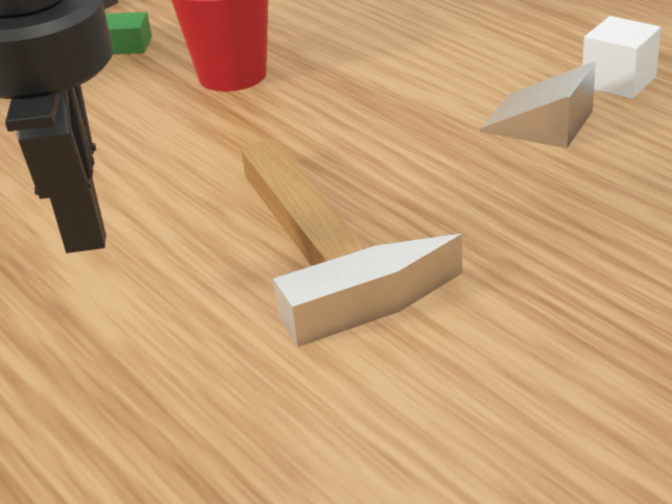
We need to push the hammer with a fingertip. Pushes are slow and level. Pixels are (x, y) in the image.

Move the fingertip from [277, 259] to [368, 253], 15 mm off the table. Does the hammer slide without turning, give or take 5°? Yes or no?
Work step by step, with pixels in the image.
In the image, it goes mostly right.
The center of mass is at [353, 280].
The push's line passes above the center of mass.
Pushing right, above the center of mass, turns it clockwise.
Answer: No
